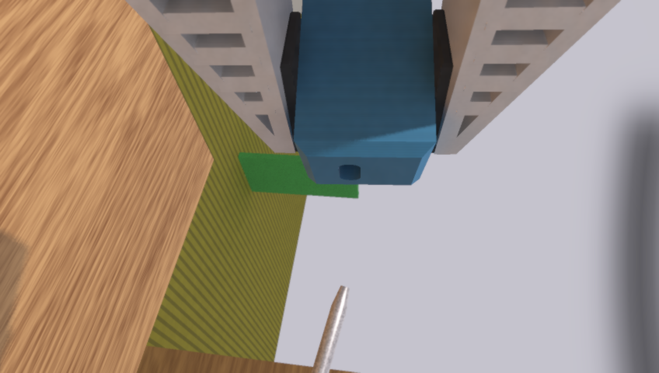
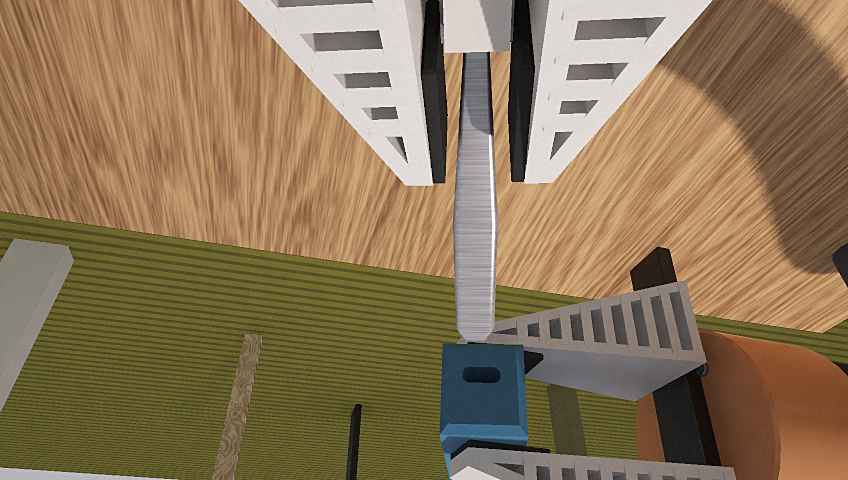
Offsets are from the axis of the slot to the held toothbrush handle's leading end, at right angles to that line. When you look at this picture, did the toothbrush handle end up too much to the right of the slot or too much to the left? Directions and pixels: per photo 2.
left
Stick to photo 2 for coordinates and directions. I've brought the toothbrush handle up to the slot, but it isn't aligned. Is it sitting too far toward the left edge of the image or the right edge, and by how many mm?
The left edge, 1.5 mm
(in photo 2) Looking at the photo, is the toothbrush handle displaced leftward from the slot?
Yes
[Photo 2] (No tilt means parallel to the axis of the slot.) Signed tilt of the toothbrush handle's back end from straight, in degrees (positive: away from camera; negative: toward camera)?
+15°
